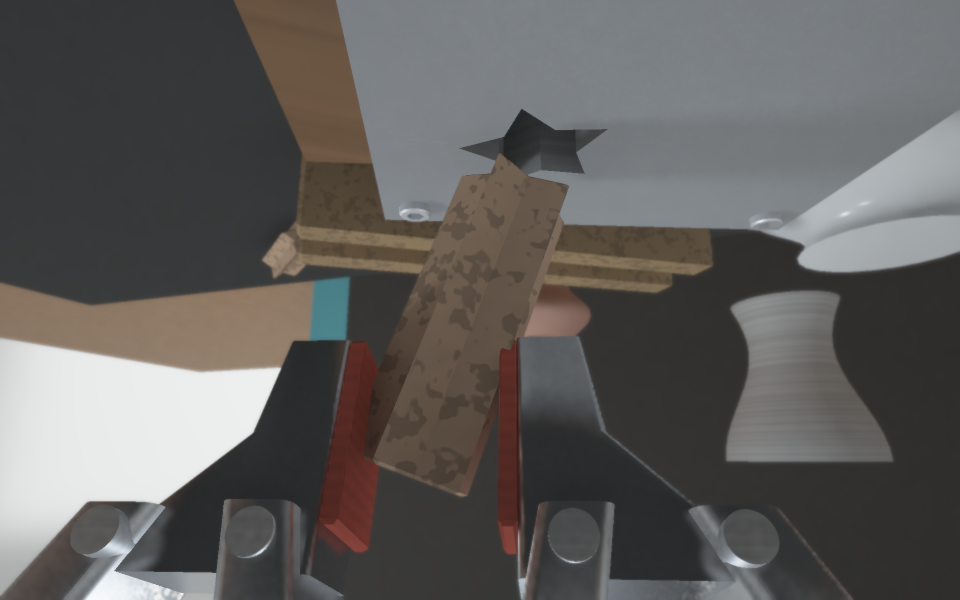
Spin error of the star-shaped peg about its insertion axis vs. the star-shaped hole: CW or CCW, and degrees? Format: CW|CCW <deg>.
CCW 9
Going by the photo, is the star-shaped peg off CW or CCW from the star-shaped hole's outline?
It's off 9° CCW.
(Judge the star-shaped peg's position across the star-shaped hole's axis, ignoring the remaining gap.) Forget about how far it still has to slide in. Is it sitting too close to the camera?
No
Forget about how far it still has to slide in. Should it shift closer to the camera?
Yes
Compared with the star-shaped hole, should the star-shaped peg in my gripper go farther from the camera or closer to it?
It should go closer to the camera.
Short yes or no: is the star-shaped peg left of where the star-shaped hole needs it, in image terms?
Yes
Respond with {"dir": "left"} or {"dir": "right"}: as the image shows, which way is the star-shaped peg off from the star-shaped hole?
{"dir": "left"}
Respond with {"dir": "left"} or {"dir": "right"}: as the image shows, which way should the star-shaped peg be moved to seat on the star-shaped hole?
{"dir": "right"}
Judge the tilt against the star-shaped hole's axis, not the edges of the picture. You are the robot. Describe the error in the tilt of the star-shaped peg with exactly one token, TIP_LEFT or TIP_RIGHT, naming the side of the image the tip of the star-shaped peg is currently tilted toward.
TIP_RIGHT
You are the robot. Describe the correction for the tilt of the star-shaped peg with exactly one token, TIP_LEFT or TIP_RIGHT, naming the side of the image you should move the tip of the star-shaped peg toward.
TIP_LEFT
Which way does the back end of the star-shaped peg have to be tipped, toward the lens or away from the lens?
Away from the lens
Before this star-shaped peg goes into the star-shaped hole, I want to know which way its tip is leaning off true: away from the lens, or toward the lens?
Away from the lens
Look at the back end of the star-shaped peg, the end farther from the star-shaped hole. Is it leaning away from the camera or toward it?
Toward it
